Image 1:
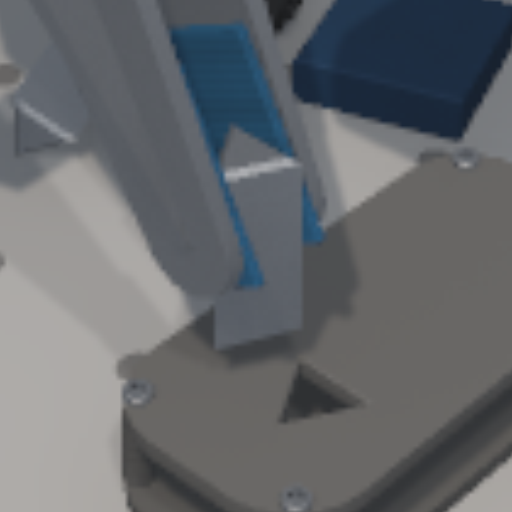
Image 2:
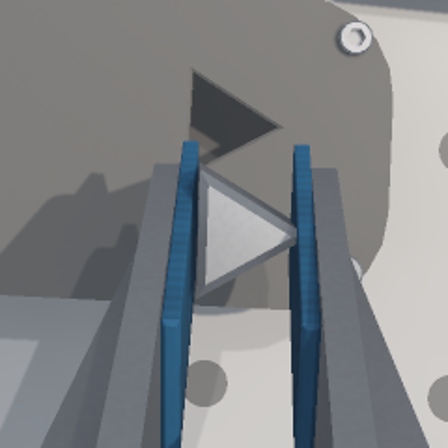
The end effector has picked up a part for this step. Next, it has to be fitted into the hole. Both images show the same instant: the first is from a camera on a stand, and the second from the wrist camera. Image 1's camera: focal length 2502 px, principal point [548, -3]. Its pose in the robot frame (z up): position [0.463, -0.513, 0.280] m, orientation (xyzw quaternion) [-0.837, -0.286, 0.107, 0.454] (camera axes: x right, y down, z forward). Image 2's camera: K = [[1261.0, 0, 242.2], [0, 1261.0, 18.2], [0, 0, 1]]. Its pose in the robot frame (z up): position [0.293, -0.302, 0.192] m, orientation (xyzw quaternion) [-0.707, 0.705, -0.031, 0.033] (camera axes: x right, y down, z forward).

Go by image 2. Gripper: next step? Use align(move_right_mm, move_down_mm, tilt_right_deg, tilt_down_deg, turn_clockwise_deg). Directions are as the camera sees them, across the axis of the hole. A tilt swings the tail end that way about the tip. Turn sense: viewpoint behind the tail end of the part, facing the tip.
align(-1.3, -11.7, -2, 0, 1)
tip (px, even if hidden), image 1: [250, 326]
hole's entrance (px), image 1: [315, 393]
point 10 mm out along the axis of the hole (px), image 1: [317, 343]
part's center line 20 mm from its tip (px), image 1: [248, 223]
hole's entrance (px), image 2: [219, 124]
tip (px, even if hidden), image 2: [227, 214]
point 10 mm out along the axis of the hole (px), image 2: [217, 123]
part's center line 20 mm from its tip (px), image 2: [231, 226]
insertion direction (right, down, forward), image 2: [0.00, 0.09, 1.00]
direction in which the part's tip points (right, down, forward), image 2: [-0.04, 0.09, 1.00]
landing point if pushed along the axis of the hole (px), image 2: [228, 211]
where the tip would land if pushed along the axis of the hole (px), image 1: [250, 363]
